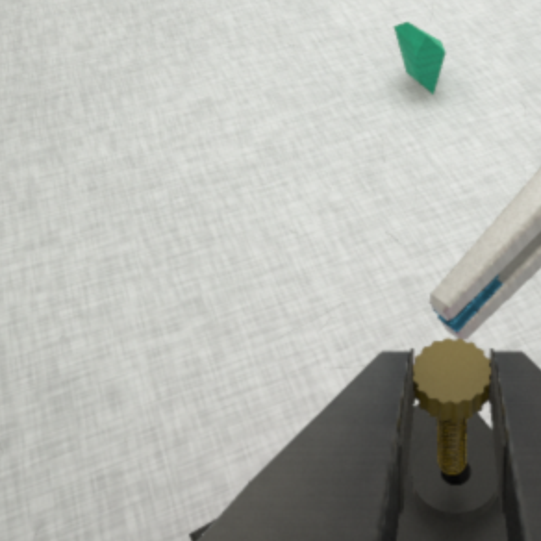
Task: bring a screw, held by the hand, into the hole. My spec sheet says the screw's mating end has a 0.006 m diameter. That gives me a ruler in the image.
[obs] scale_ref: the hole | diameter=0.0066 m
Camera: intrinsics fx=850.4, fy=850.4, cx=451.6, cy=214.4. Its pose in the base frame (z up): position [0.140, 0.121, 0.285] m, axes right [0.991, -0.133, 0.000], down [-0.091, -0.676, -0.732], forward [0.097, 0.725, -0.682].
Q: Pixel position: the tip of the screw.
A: [452, 461]
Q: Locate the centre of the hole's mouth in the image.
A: [455, 471]
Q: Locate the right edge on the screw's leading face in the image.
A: [466, 461]
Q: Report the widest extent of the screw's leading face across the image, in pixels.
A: 28
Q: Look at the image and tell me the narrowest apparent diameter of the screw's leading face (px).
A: 25
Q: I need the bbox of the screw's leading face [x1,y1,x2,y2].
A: [437, 449, 466, 474]
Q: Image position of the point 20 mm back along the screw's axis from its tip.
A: [452, 404]
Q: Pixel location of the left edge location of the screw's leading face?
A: [437, 461]
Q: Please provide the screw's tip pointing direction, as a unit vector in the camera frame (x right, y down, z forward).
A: [0.00, 0.73, 0.68]
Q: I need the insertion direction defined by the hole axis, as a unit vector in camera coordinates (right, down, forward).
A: [0.00, 0.73, 0.68]
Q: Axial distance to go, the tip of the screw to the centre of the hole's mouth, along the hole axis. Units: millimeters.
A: 7 mm
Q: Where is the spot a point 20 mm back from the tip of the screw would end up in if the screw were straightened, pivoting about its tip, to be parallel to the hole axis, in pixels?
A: [452, 404]
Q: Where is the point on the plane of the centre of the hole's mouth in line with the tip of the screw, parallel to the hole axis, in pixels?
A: [452, 478]
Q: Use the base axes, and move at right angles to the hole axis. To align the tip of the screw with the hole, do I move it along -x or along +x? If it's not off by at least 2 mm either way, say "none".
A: none
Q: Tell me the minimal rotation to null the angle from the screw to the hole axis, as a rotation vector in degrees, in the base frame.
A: [0, 0, 0]
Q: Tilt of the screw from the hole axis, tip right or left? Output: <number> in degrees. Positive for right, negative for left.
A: 0
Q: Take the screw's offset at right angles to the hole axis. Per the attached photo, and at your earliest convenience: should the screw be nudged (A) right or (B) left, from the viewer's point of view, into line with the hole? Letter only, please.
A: A
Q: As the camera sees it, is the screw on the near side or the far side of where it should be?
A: the near side
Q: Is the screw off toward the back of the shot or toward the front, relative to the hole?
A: Toward the front
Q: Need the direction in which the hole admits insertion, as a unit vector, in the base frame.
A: [0.00, 0.00, -1.00]
